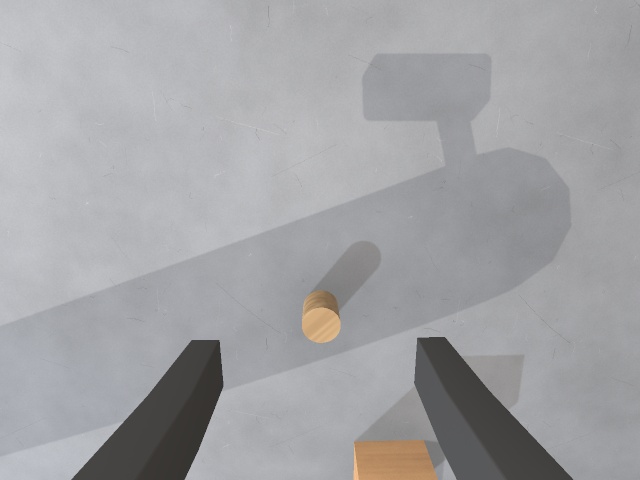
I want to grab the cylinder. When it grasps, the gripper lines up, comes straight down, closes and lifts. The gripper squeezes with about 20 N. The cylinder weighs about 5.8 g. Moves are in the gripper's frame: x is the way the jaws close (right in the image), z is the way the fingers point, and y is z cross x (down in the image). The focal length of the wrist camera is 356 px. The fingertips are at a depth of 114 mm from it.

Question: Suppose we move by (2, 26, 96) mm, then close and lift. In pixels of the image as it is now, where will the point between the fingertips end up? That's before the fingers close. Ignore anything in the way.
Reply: (321, 307)

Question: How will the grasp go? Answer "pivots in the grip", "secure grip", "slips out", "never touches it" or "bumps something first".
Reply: secure grip

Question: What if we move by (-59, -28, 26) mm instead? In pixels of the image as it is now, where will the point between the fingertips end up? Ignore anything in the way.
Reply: (158, 257)

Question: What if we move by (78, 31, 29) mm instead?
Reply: (503, 384)

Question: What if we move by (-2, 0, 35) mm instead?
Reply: (314, 312)
